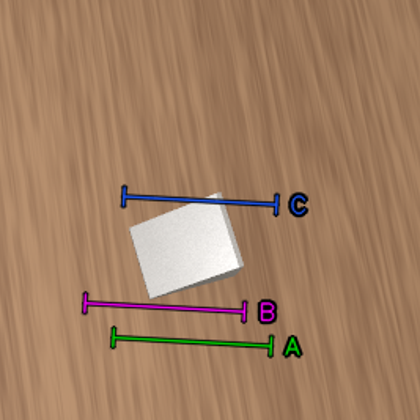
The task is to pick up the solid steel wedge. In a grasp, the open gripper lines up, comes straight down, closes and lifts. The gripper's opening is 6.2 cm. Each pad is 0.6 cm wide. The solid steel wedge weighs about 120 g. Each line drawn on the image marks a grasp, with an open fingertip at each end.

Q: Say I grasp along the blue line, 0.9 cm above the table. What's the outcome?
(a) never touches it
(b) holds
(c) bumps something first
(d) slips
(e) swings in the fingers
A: d
